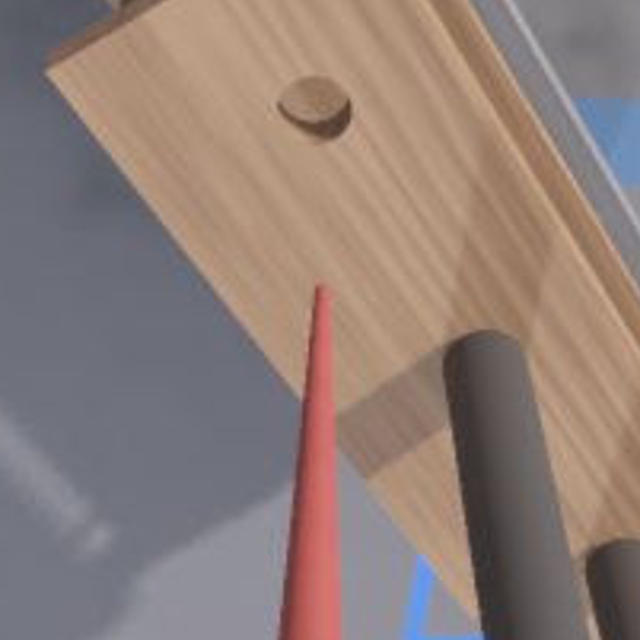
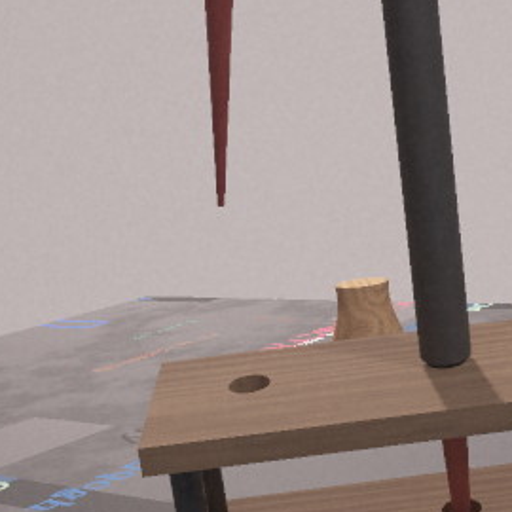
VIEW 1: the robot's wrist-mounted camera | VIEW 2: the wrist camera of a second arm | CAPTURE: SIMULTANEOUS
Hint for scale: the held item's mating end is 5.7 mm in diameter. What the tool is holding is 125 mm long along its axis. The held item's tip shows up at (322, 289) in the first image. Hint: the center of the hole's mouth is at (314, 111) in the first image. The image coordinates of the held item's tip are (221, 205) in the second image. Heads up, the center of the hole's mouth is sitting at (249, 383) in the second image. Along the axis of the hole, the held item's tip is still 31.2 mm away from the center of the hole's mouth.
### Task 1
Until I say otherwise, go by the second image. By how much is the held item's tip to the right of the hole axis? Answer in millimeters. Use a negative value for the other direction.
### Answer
0
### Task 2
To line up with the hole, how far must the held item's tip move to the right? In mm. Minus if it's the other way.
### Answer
0
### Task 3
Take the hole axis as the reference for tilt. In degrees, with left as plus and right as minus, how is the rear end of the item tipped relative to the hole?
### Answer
-7°
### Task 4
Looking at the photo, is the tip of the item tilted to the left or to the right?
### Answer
To the left.
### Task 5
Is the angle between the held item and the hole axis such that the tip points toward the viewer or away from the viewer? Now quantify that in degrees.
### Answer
Away, 9°
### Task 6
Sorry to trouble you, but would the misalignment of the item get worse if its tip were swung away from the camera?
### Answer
Yes
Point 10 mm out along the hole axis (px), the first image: (317, 162)
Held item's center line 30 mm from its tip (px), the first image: (310, 612)
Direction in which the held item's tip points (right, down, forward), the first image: [0.00, -0.72, 0.69]
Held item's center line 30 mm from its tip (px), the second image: (219, 23)
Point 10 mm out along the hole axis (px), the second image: (240, 328)
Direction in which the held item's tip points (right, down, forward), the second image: [-0.06, 0.91, 0.42]
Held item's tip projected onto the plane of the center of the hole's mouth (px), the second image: (248, 384)
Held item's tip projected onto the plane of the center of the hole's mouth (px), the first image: (313, 109)
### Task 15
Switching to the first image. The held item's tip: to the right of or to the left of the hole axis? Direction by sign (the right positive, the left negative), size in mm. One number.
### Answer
0
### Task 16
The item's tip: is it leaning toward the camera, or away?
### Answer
toward
